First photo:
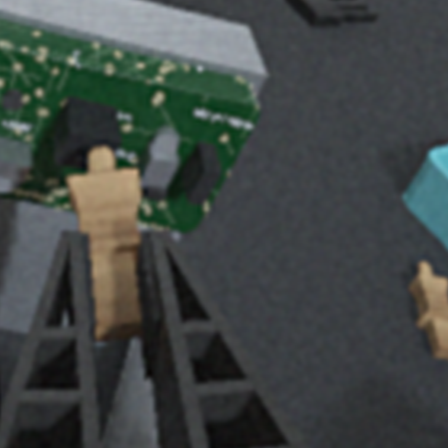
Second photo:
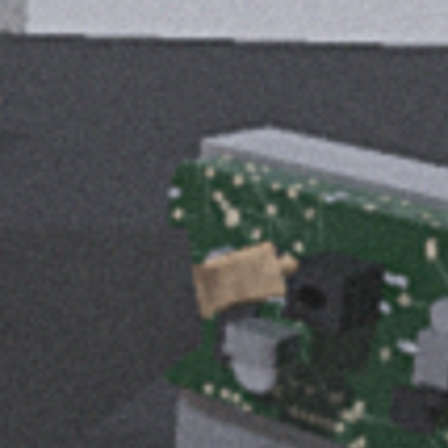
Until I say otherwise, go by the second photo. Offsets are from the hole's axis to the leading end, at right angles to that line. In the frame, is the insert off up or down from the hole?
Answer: up
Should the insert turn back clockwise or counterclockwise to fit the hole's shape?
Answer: clockwise
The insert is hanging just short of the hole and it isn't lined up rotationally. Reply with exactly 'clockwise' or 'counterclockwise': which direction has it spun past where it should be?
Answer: counterclockwise
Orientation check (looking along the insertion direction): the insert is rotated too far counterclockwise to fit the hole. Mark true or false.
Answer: True
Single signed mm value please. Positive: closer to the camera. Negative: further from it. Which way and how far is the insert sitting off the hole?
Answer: 2.3
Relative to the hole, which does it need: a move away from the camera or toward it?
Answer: away
